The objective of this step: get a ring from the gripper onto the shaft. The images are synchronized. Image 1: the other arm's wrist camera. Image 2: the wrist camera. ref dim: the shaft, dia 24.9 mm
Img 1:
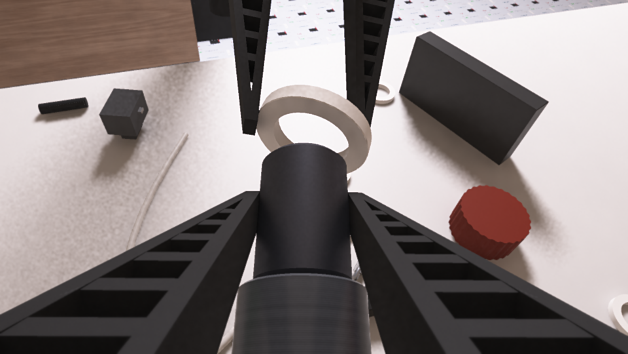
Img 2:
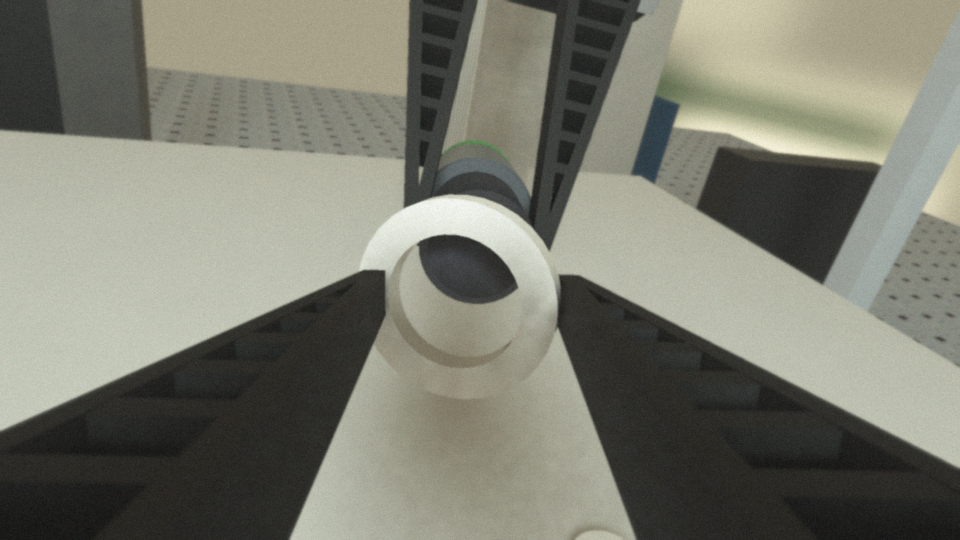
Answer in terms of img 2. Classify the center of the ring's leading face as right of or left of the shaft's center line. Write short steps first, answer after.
Leading end at (461, 294), shaft at (477, 250)
Gap along the axis ≈ 12.0 mm
Pushed straight on, it lands at (462, 276)
Its miss has a component of 16.2 px left
Scale that way ≈ 4.77 px/mm
Offset = 16.2 / 4.77 = 3.4 mm
=> left

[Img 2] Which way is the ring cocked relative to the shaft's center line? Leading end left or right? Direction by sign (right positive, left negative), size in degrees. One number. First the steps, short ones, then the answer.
Leading end at (461, 294)
10 mm back along its center line: (444, 311)
If it were straight, that would be at (461, 312)
The difference has a component of 16.7 px left
At about 5.72 px/mm, that's 16.7 / 5.72 = 2.9 mm
Its rear end leans asin(2.9 / 10) = 17° that way, so its leading end points right
=> 17

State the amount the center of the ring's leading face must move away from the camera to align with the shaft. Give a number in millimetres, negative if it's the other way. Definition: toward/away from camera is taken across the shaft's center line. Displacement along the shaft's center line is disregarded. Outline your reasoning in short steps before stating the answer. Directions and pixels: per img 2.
Img 2: leading end at (461, 294), shaft at (477, 250)
Img 1: leading end at (310, 141), shaft at (304, 162)
Let g be the gap along the axis, d the offset away from img 2's camera, and s the offset to the right in img 2
s ≈ -3.4 mm
In img 2 it looks 8.1 mm out along the axis: 0.25 g + 0.97 d + 0.06 s = 8.1
In img 1 it looks 7.0 mm out along the axis: 0.85 g - 0.51 d + 0.13 s = 7.0
Solving: g = 12.0 mm, d = 5.5 mm
=> -5.5
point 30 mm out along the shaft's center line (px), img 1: (305, 86)
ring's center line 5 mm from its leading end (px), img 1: (314, 130)
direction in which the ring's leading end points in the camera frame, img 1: [-0.28, 0.80, -0.53]
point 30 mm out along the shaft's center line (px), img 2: (481, 297)
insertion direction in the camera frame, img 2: [-0.02, -0.28, 0.96]
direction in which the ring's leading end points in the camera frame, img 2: [0.27, -0.26, 0.93]
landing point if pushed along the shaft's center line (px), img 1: (310, 173)
